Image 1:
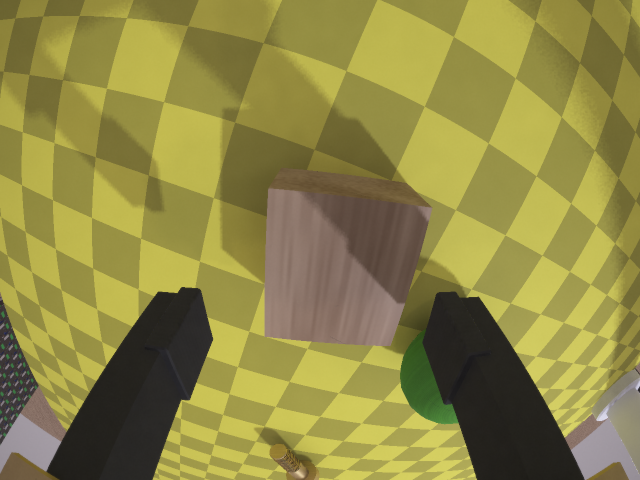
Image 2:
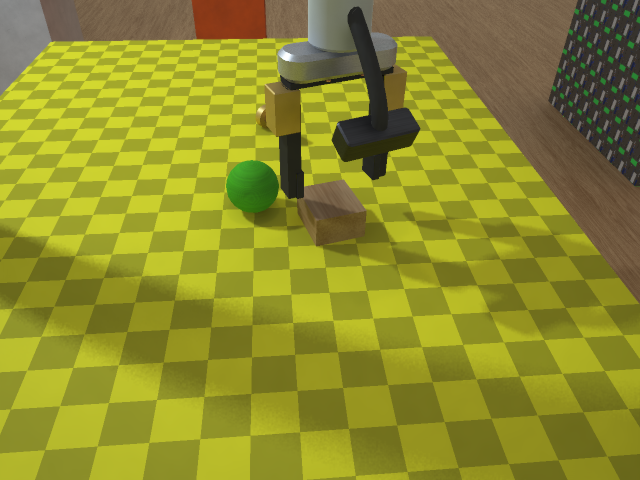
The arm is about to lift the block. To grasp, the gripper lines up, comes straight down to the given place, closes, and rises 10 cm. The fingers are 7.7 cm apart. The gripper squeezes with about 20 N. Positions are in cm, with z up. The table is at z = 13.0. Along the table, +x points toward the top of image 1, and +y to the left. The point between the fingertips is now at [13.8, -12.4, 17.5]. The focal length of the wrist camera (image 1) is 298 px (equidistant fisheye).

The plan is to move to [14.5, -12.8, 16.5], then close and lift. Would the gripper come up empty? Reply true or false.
true

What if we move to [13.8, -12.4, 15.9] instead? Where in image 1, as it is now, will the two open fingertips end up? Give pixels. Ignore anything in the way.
[220, 290] and [416, 293]

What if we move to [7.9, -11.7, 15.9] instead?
[230, 382] and [382, 387]

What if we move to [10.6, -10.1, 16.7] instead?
[181, 354] and [355, 365]

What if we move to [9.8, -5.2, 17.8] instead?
[98, 366] and [240, 393]
